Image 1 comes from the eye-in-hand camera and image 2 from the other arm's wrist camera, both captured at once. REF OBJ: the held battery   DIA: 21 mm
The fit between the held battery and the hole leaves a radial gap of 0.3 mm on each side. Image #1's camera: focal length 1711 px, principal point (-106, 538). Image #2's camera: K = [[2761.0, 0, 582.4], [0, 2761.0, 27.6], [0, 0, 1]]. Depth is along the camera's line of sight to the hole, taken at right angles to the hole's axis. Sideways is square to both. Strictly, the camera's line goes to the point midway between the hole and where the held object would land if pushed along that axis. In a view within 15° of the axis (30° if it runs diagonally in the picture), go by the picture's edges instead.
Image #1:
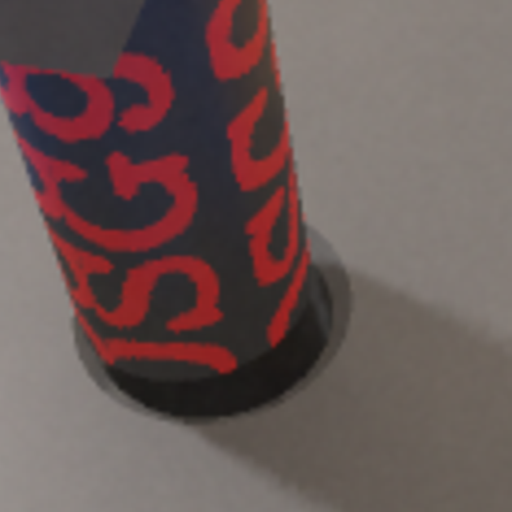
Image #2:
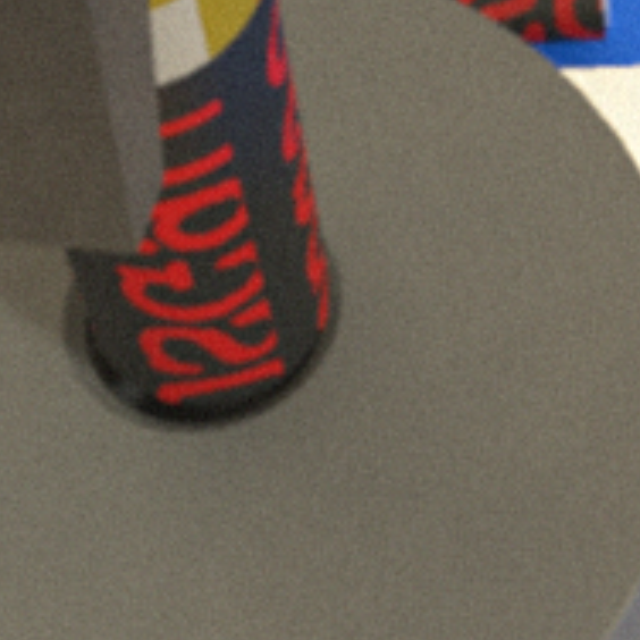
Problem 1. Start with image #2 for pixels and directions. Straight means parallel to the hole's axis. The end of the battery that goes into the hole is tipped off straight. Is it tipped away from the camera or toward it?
away

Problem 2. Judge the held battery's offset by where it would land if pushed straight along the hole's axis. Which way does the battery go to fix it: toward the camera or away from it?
Away from the camera, 0.7 mm.

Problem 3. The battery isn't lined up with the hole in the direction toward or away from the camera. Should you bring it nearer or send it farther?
Farther

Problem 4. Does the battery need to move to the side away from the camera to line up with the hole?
Yes

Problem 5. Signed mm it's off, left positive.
-1.0 mm

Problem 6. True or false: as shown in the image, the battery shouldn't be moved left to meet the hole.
False
